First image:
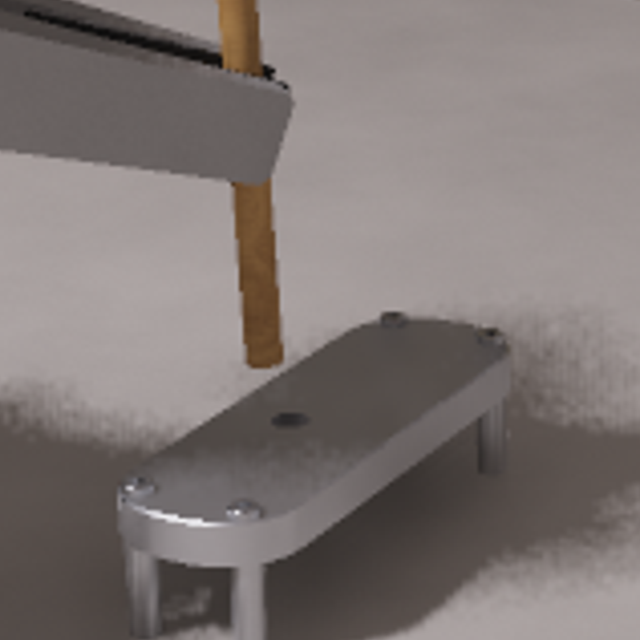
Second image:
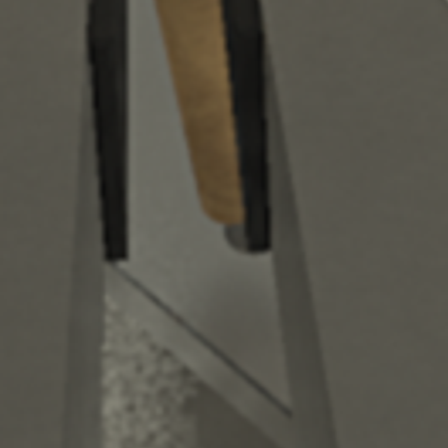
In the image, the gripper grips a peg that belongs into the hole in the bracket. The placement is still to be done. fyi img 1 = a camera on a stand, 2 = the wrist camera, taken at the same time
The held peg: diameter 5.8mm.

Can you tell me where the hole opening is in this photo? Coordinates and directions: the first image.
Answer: (290, 420)

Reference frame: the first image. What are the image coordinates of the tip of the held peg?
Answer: (264, 362)

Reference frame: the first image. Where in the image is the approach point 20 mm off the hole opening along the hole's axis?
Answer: (285, 296)

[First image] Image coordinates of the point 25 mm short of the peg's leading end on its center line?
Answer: (252, 202)

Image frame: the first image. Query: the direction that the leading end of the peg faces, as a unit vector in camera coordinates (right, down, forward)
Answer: [0.05, 0.96, 0.27]

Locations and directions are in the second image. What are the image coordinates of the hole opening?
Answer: (254, 227)

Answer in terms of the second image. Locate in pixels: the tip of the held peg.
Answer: (231, 196)

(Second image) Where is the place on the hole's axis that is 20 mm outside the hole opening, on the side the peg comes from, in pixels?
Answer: (244, 88)

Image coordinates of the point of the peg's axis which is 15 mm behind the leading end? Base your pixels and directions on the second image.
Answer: (209, 89)

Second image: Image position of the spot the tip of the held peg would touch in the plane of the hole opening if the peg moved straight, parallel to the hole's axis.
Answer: (236, 258)

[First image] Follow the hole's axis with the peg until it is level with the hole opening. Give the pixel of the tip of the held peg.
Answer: (267, 418)

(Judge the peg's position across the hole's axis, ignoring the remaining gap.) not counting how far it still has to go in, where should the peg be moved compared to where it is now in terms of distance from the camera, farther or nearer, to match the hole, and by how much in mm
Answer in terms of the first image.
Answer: nearer, 1.1 mm

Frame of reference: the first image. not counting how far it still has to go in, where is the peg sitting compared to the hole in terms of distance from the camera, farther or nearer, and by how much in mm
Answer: farther, 1.1 mm

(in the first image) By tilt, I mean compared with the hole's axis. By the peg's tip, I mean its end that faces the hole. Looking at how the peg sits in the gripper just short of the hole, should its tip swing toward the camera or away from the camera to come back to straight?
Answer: Its tip should swing 4° away from the camera.

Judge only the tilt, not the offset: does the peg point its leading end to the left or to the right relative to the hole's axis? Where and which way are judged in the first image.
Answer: right

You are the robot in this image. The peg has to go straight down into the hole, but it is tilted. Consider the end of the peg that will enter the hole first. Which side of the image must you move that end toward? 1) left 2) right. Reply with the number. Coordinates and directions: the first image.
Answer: 1
